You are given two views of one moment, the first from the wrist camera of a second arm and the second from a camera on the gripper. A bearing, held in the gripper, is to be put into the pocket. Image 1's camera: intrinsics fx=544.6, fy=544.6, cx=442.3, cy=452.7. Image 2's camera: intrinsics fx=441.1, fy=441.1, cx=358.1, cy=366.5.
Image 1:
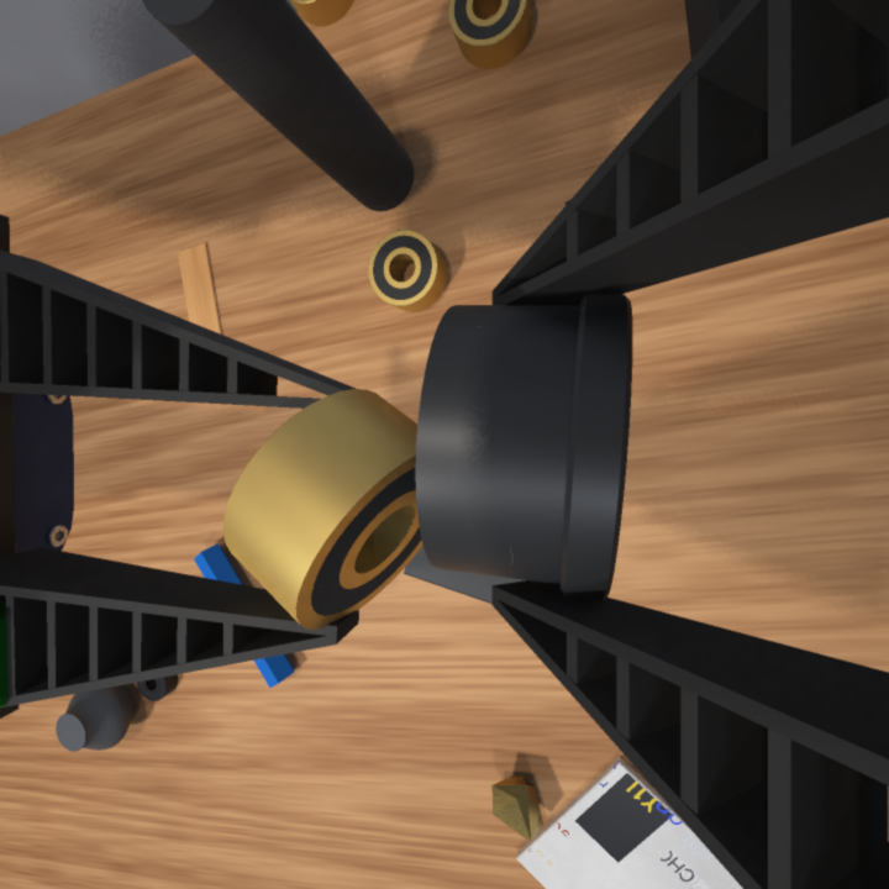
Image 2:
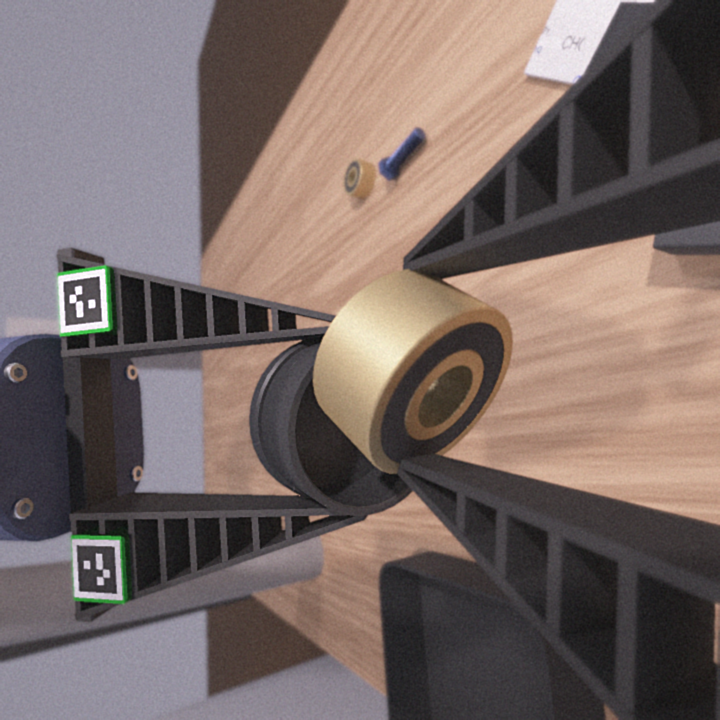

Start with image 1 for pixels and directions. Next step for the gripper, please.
Swing the bearing's rear end 31° toward the bottom of the picture and 8° toward the viewer, pivoting on its leading end. Shift the bearing 16.7 mm toward the top of the picture. Then guide it straight in.
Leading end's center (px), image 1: (386, 539)
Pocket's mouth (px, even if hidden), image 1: (454, 438)
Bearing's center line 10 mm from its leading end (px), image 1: (343, 502)
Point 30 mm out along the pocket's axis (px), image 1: (281, 427)
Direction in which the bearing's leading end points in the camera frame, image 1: [0.74, 0.56, -0.36]
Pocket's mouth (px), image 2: (372, 426)
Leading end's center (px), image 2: (387, 351)
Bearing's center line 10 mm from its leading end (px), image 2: (420, 377)
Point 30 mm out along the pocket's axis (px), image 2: (465, 449)
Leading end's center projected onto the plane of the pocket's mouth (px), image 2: (364, 352)
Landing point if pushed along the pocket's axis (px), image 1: (444, 546)
